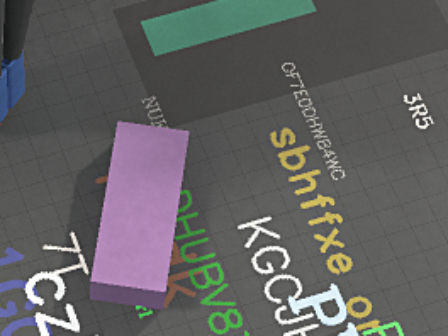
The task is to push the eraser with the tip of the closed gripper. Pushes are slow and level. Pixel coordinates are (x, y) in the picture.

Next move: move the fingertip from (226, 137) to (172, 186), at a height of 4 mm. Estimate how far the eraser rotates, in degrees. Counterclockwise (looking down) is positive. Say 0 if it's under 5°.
25
